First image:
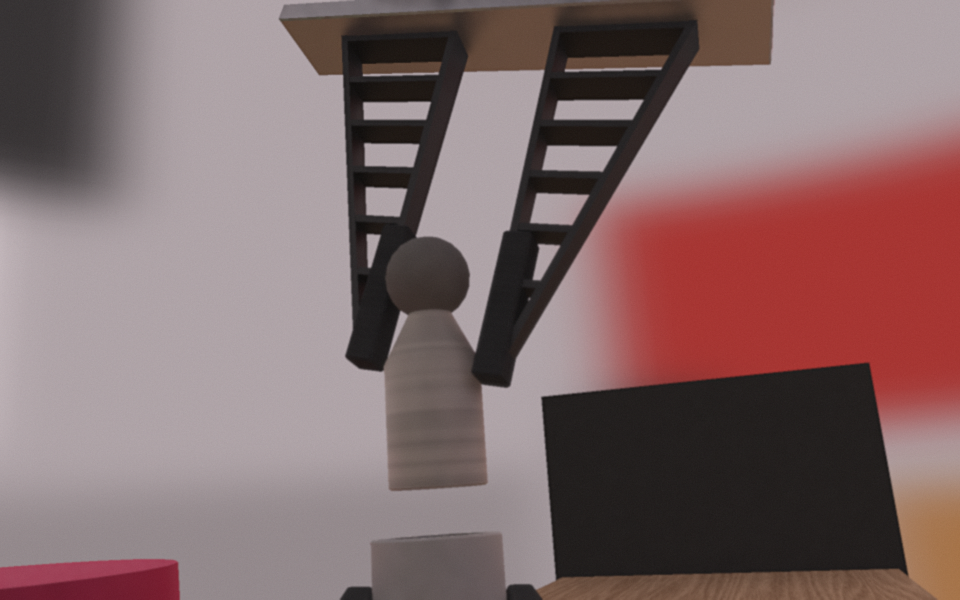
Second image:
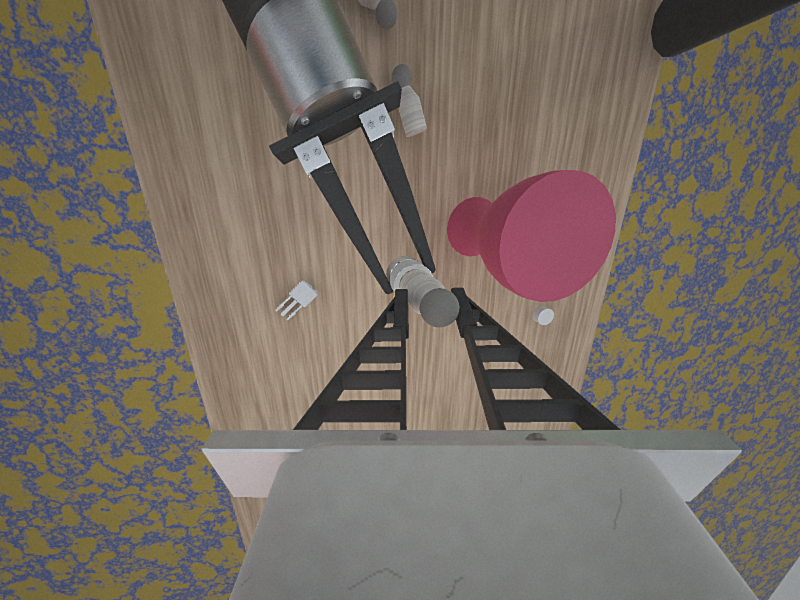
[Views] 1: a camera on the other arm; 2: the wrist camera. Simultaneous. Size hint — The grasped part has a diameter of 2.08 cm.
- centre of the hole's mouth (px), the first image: x=436, y=535
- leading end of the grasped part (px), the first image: x=438, y=487
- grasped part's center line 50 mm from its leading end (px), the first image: x=426, y=258
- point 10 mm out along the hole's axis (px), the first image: x=434, y=487
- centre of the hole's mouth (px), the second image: x=414, y=284
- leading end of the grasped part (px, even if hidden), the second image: x=415, y=285
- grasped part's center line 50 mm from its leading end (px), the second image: x=442, y=310
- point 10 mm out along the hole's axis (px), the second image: x=418, y=289
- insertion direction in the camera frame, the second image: [-0.20, -0.35, 0.92]
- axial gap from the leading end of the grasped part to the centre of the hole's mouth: 9.7 mm
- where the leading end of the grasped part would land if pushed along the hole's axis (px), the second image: x=411, y=281
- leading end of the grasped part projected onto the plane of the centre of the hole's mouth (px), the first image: x=440, y=535
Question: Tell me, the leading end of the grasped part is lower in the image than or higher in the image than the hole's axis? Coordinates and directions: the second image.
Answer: higher
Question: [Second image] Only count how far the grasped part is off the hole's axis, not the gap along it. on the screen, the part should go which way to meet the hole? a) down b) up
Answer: a
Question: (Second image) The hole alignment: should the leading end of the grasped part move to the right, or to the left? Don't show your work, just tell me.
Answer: right
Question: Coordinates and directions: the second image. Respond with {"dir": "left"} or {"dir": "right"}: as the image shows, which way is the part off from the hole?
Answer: {"dir": "left"}
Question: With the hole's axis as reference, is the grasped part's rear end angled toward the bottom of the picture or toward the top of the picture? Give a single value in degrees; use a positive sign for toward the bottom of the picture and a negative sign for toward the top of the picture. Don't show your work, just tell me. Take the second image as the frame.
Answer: -3
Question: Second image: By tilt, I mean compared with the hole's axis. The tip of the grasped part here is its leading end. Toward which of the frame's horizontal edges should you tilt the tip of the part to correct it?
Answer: Toward the top edge
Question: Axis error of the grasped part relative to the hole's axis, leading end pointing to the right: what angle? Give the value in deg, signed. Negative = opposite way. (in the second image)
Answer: 1
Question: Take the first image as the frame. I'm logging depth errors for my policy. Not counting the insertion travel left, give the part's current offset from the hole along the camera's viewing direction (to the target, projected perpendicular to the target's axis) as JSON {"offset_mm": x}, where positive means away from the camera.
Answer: {"offset_mm": -2.8}
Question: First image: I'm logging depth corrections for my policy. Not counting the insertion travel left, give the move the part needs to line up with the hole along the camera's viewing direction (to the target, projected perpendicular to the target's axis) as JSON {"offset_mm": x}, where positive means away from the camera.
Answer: {"offset_mm": 2.8}
